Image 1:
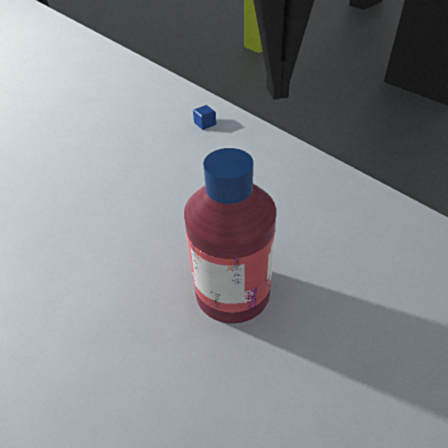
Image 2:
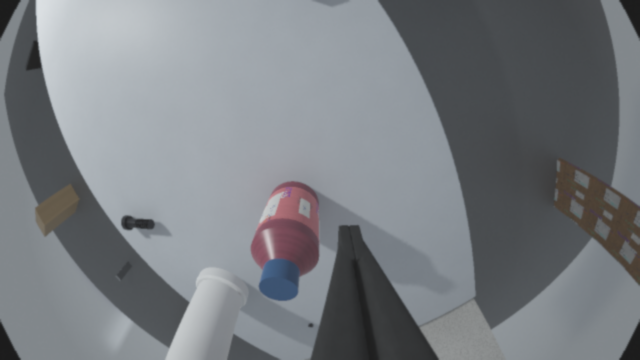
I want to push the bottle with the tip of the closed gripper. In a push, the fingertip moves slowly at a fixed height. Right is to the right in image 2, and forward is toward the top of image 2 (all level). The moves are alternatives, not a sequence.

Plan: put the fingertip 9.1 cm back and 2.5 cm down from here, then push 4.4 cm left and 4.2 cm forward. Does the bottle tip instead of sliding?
Yes

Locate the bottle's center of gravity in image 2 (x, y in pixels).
(288, 230)

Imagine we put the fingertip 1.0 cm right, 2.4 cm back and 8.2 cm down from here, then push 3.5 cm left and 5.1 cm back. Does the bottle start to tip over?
No.

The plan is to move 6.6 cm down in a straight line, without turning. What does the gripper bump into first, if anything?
Nothing
